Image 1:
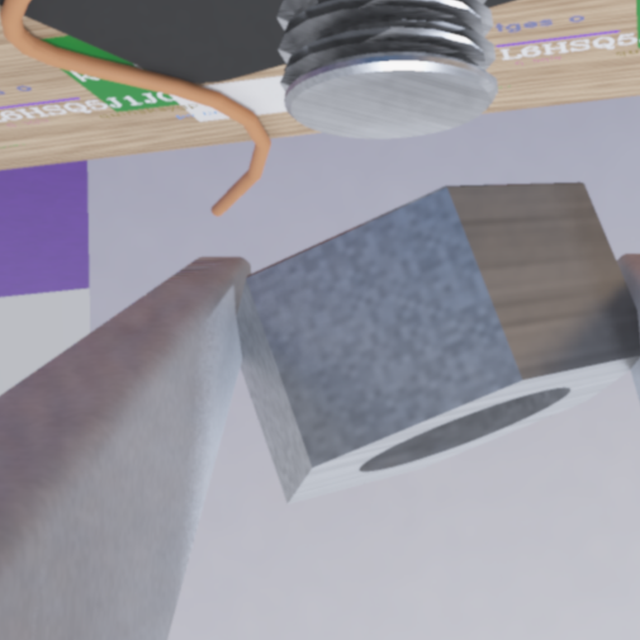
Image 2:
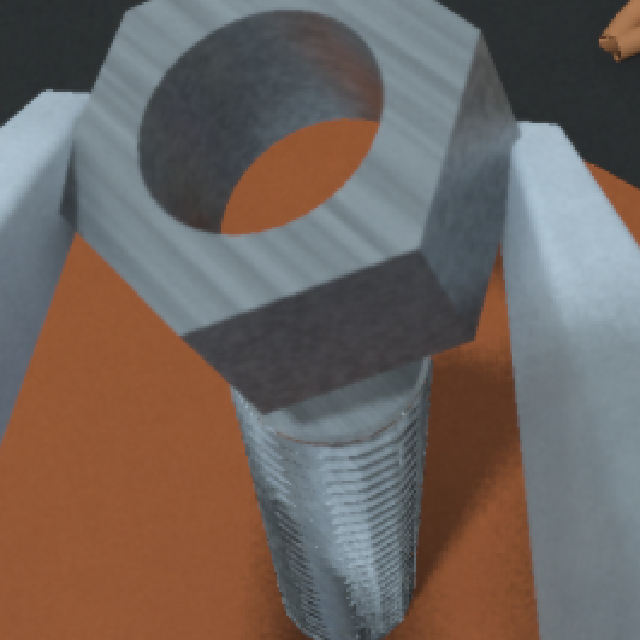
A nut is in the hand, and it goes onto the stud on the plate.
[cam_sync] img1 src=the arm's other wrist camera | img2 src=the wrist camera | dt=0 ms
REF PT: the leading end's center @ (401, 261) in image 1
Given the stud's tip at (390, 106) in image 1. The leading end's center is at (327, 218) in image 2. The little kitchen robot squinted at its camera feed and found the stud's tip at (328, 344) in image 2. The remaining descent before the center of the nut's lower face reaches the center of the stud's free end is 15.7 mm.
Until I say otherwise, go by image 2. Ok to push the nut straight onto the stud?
Not yet. Tilt the nut's back end 17° right, pivoting on its leading end. Shift the nut 0.9 mm left and 7.2 mm towards the camera. Then push it straight on.
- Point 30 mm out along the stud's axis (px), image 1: (407, 379)
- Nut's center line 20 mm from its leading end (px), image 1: (464, 427)
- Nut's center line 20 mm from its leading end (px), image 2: (259, 119)
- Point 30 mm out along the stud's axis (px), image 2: (317, 206)
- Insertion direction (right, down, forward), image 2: [0.02, 0.55, 0.83]
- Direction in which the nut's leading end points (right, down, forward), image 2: [0.31, 0.50, 0.81]
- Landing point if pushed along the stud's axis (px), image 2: (332, 287)
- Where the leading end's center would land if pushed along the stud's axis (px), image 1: (393, 128)
